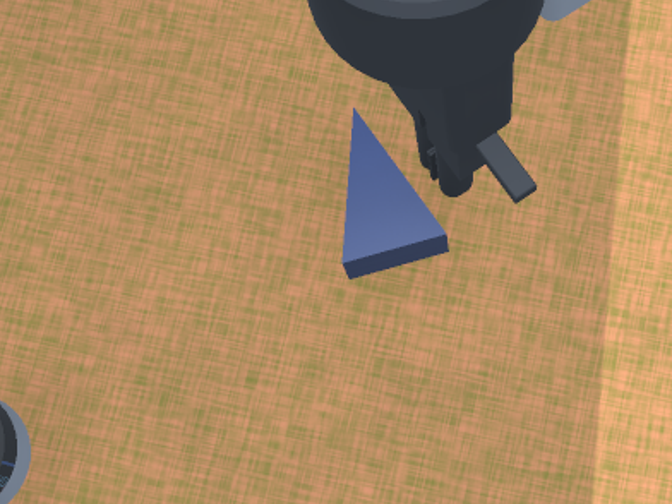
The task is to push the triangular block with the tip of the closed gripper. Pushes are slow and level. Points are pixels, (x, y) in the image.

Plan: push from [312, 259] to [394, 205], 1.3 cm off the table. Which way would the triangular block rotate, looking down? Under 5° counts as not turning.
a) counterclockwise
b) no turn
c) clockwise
a
